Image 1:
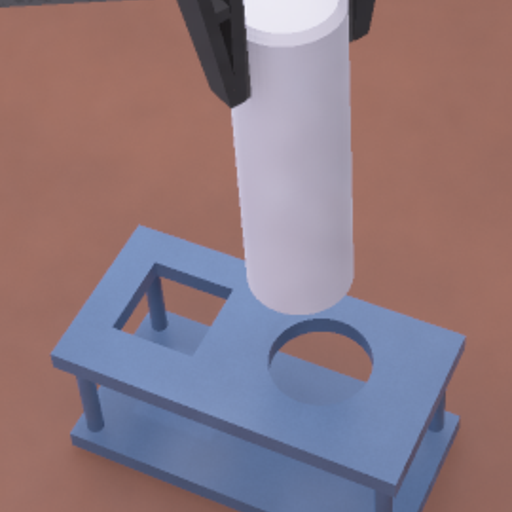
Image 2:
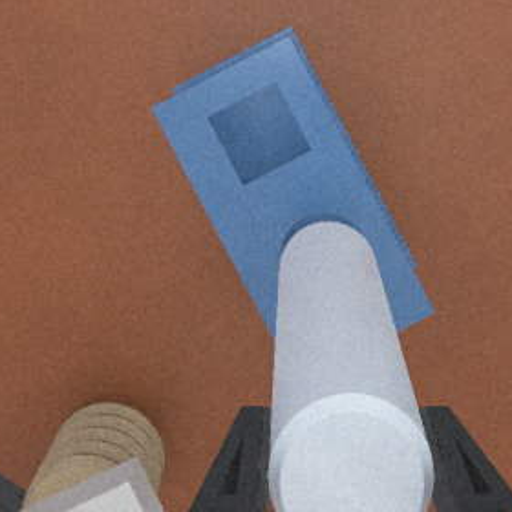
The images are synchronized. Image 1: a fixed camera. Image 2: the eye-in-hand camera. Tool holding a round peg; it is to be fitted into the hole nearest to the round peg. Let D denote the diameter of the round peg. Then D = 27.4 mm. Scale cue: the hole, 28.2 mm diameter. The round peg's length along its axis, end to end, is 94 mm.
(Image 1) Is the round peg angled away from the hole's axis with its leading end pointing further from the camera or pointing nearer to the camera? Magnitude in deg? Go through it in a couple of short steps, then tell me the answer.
If it were straight, the round peg would be seen about 39° from end-on
It's seen about 40° from end-on
Its back end leans 40 - 39 = 1° further from the camera, so its leading end points nearer to the camera
Final answer: 1° nearer
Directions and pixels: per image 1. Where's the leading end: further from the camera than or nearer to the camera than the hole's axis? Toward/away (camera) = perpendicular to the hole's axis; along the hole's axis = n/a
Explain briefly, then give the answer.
Image 1: leading end at (300, 277), hole at (320, 360)
Image 2: leading end at (327, 267), hole at (324, 256)
Let g be the gap along the axis, d the offset away from image 1's camera, and s the offset to the right in image 1
s ≈ -4.1 mm
In image 1 it looks 21.3 mm out along the axis: 0.58 g + 0.81 d + 0.01 s = 21.3
In image 2 it looks 3.1 mm out along the axis: 0.35 g - 0.72 d + 0.6 s = 3.1
Solving: g = 28.3 mm, d = 6.1 mm
Final answer: Further
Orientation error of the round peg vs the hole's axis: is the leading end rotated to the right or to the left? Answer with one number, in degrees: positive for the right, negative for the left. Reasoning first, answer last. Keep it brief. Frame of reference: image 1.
Leading end at (300, 277)
50 mm back along its center line: (292, 141)
If it were straight, that would be at (293, 143)
The difference has a component of 0.5 px to the left
At about 4.26 px/mm, that's 0.5 / 4.26 = 0.1 mm
Its back end leans asin(0.1 / 50) = 0° that way
Final answer: 0
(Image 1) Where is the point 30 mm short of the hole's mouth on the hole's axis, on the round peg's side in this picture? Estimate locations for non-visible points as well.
(317, 290)
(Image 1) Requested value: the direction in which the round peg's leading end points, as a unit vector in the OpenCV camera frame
[0.04, 0.72, 0.69]
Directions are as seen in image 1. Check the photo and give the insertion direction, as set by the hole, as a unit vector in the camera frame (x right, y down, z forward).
[0.04, 0.71, 0.70]
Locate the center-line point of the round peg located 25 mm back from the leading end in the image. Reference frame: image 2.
(331, 304)
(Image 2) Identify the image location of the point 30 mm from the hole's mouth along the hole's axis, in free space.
(327, 296)
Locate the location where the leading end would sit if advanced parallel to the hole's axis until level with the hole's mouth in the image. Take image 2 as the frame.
(324, 233)
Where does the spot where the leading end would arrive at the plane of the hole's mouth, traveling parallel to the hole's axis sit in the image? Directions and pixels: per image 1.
(304, 343)
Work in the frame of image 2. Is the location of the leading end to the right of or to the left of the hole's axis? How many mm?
0.8 mm right
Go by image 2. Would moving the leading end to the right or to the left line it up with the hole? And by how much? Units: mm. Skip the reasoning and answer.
0.8 mm left
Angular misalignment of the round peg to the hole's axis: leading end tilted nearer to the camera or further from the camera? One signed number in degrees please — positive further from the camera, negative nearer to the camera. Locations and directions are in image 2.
1
